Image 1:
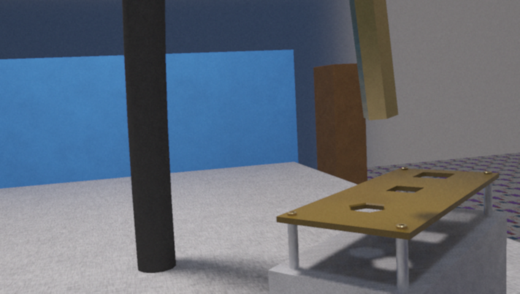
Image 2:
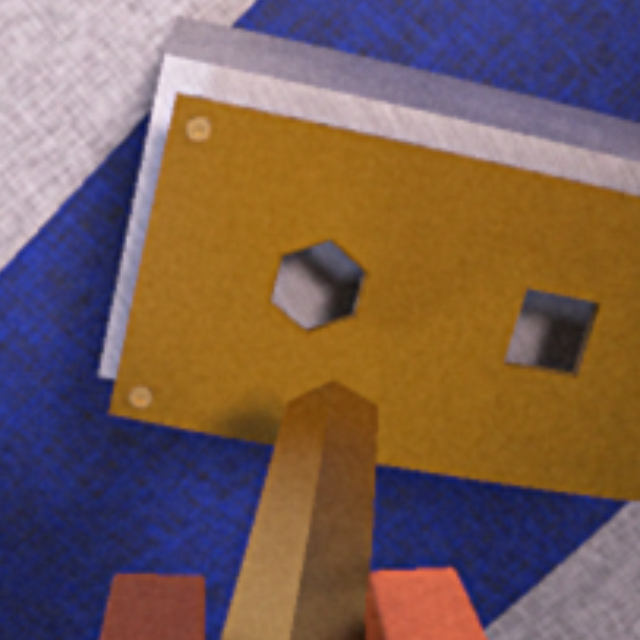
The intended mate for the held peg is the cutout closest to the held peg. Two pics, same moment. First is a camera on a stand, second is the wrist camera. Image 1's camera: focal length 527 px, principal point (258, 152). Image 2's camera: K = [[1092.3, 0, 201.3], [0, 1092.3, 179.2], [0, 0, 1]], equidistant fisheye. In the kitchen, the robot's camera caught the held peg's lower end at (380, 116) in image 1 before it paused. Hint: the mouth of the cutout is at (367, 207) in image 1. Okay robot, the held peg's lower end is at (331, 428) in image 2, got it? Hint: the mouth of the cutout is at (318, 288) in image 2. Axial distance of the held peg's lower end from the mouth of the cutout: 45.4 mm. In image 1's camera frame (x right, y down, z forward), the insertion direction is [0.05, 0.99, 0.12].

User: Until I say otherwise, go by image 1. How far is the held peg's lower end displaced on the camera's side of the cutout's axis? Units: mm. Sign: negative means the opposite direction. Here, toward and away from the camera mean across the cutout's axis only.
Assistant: 4
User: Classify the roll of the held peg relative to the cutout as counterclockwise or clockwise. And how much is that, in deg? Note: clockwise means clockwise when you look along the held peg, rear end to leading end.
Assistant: 12° counterclockwise
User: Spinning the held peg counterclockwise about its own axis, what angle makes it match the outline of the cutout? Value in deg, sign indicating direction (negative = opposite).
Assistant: -12
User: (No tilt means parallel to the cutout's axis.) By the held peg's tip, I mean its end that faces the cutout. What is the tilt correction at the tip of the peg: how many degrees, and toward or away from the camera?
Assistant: 9° toward the camera
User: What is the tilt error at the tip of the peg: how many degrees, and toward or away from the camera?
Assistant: 9° away from the camera
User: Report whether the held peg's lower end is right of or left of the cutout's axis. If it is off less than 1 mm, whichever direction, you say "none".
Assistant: right
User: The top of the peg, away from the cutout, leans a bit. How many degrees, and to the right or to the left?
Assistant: 5° to the left
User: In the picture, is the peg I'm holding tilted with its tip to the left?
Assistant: No
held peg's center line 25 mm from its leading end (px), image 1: (374, 64)
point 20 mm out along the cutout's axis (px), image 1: (366, 167)
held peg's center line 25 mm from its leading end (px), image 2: (321, 497)
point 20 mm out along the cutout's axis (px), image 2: (330, 324)
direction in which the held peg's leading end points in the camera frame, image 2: [0.17, -0.16, 0.97]
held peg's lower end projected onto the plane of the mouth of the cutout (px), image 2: (305, 328)
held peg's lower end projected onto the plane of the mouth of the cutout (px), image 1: (383, 209)
